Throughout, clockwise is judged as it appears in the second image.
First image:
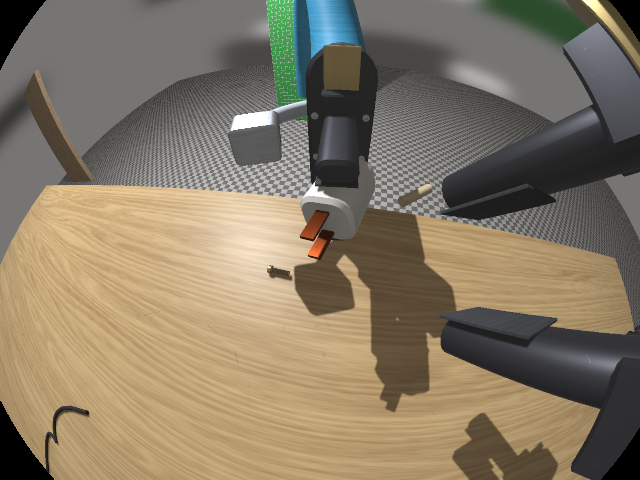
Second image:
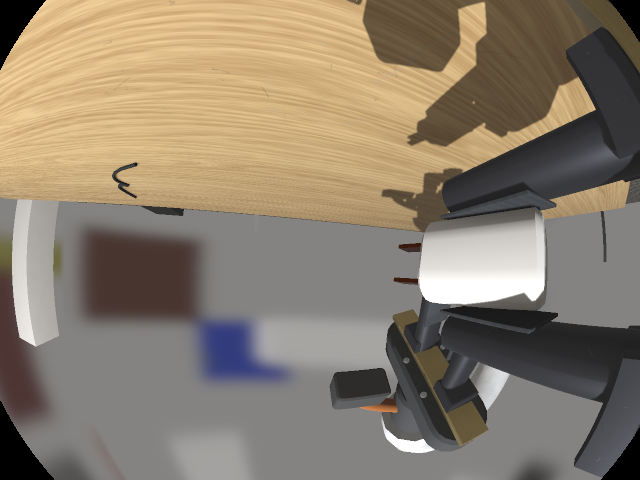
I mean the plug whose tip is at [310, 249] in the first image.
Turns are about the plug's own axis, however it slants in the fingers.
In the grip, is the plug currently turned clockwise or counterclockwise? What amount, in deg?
clockwise, 12°
